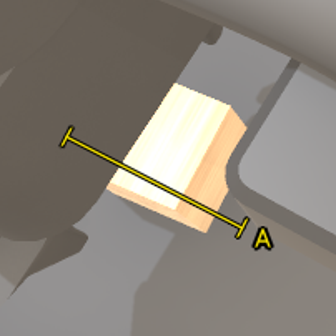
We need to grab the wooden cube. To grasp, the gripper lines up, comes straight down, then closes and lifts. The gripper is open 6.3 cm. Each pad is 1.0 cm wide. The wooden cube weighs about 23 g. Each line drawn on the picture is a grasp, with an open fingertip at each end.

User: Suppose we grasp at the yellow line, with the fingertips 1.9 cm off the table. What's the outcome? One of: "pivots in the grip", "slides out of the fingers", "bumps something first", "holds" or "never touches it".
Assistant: holds
